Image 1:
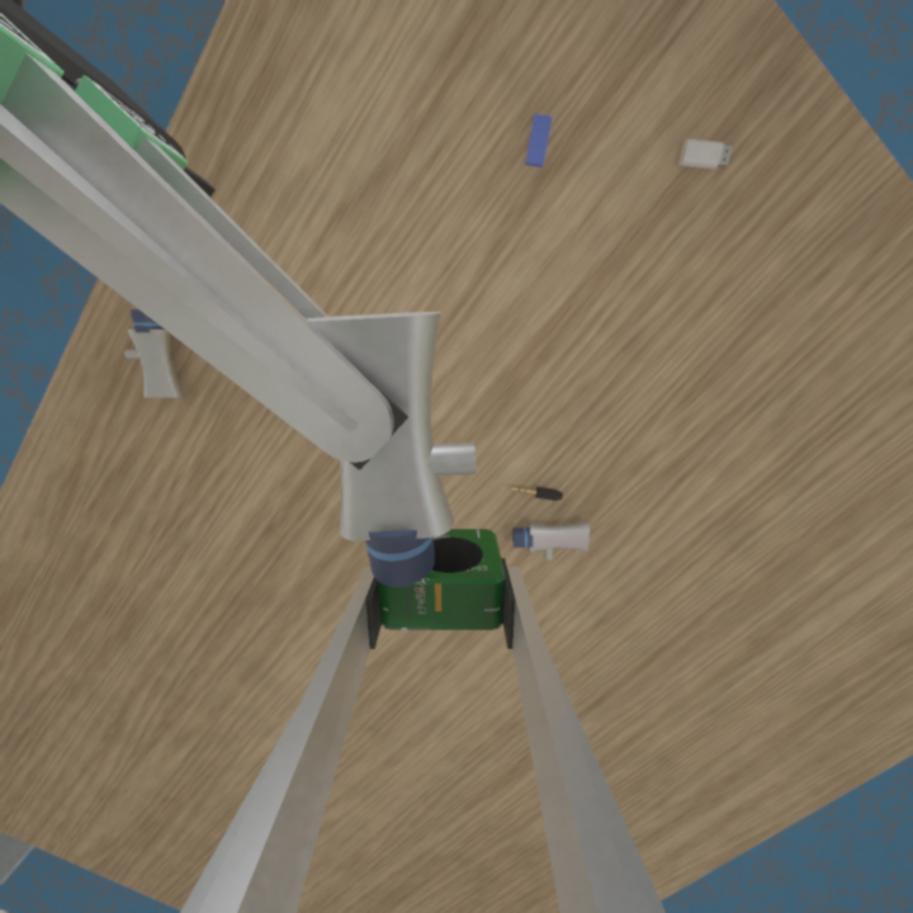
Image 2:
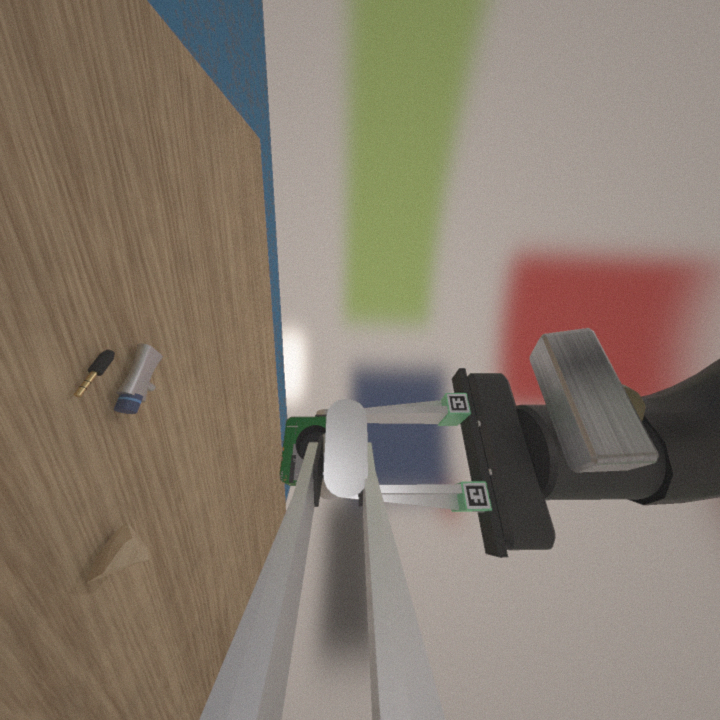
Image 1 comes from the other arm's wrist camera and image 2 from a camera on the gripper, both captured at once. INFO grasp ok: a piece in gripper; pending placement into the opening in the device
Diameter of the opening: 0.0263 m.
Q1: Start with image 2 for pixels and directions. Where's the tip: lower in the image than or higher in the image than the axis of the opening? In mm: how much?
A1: 17 mm lower
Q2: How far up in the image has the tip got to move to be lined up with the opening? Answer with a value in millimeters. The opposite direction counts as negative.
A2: 17
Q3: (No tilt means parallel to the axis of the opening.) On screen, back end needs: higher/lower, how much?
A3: Higher, 2.8°
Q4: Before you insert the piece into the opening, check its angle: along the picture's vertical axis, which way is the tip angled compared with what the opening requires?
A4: Up
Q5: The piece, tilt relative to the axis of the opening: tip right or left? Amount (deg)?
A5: 9.4 degrees left
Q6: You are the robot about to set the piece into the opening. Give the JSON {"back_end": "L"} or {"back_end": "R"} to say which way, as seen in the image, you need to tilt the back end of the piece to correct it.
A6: {"back_end": "L"}
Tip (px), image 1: (403, 564)
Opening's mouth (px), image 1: (449, 553)
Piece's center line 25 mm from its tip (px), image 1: (395, 506)
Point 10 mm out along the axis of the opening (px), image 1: (449, 530)
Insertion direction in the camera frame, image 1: [0.00, 0.96, 0.27]
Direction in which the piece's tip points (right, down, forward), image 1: [0.05, 0.90, 0.42]
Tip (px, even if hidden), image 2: (327, 467)
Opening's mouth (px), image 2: (314, 443)
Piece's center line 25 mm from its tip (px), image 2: (331, 462)
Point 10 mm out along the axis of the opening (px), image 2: (312, 439)
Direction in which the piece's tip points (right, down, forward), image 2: [-0.19, 0.45, 0.87]
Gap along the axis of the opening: 2 mm
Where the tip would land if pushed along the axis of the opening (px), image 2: (328, 468)
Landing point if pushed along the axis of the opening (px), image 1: (403, 568)
